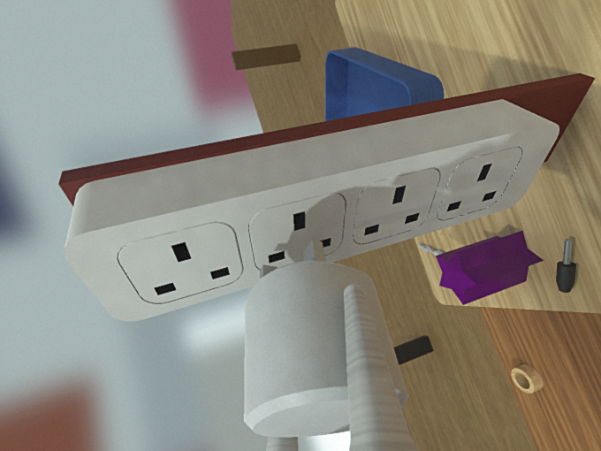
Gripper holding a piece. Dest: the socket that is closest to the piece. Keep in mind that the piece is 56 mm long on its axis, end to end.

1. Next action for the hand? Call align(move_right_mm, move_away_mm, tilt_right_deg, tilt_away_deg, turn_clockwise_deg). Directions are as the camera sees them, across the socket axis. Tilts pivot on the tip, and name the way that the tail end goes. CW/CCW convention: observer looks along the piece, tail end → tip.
align(3.0, 1.9, 15, 0, -24)
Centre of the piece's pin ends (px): [304, 258]
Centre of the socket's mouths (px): [299, 234]
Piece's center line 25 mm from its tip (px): [312, 317]
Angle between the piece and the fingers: 6 degrees
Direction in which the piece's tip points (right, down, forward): [-0.11, -0.75, 0.65]
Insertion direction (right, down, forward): [-0.35, -0.65, 0.68]
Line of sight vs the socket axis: 47 degrees
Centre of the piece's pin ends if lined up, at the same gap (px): [312, 257]
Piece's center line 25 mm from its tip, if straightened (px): [330, 309]
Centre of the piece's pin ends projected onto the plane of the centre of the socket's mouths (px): [292, 235]
